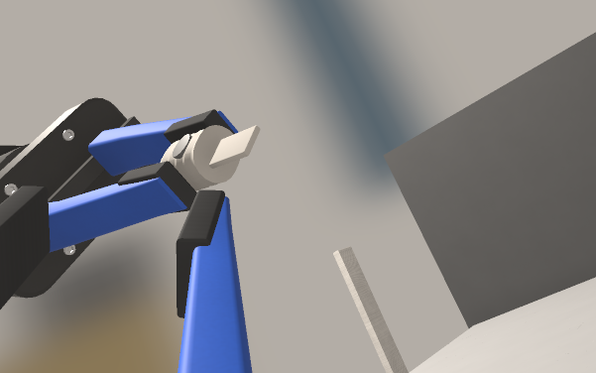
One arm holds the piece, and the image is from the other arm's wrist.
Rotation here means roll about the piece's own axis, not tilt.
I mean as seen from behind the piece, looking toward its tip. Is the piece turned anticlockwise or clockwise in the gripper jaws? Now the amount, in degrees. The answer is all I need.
Clockwise, 13 deg

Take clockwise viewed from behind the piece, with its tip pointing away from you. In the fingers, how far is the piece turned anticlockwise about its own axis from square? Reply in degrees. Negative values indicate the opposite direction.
-13

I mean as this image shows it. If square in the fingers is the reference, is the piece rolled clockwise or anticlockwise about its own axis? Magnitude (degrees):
Anticlockwise, 13 deg

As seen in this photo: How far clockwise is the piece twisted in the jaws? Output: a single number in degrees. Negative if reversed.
-13
